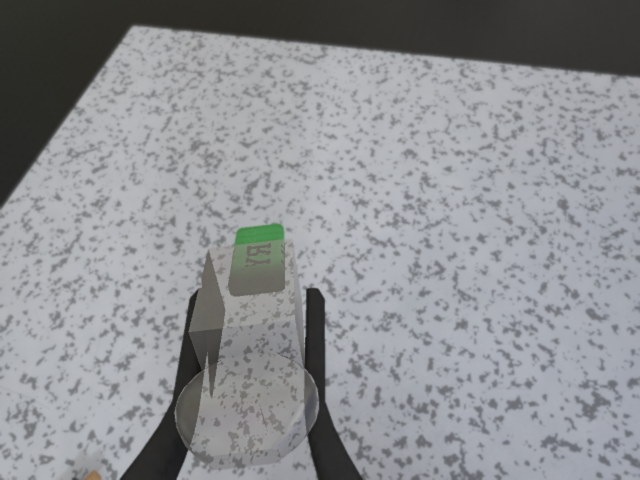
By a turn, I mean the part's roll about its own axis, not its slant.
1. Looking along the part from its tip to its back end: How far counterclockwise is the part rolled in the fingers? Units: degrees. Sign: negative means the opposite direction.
-6

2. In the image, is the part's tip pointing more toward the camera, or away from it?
Away

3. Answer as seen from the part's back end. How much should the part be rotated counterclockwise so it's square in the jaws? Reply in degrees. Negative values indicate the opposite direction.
-6

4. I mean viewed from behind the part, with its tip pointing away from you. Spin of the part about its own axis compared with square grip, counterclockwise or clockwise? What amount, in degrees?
Counterclockwise, 6°
